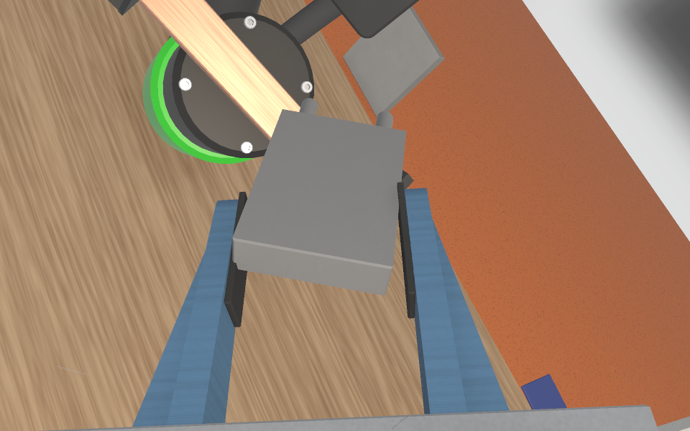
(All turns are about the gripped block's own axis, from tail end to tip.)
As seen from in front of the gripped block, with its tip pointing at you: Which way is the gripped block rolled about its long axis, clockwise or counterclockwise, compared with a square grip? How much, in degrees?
counterclockwise, 11 degrees
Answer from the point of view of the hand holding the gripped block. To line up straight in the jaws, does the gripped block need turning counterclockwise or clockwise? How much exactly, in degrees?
counterclockwise, 11 degrees
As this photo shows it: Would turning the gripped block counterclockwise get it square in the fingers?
yes
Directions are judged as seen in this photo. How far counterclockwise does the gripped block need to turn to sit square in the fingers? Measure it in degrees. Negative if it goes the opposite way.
11
